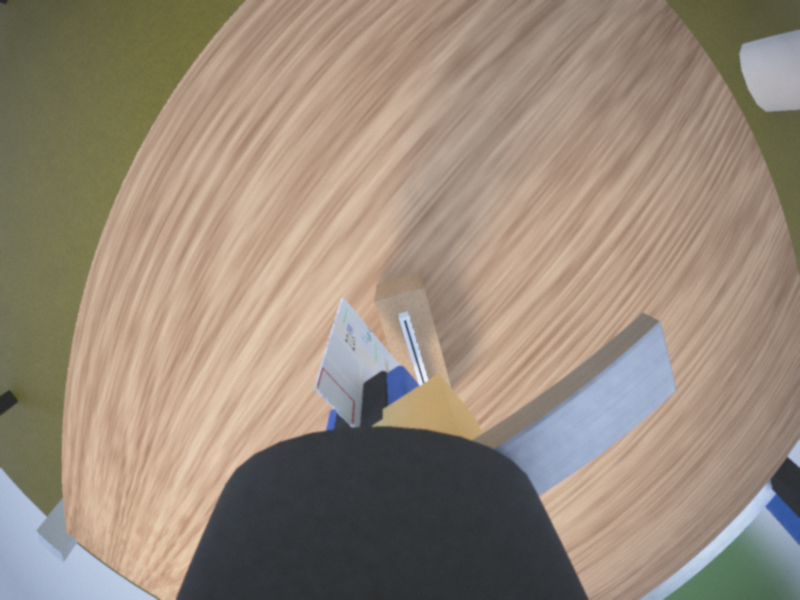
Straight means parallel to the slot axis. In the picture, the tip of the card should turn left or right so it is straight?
right
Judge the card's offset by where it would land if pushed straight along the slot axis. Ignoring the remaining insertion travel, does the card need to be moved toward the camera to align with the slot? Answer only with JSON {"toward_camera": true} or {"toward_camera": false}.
{"toward_camera": false}
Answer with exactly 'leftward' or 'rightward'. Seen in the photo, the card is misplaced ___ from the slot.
leftward
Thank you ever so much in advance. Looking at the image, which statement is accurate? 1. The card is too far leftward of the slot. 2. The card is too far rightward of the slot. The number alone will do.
1
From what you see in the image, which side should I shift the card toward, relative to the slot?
The right
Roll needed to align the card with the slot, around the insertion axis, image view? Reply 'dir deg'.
cw 20
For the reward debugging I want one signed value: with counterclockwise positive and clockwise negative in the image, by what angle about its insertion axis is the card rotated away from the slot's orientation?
20°
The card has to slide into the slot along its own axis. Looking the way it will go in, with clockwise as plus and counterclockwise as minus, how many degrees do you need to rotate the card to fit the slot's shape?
+20°
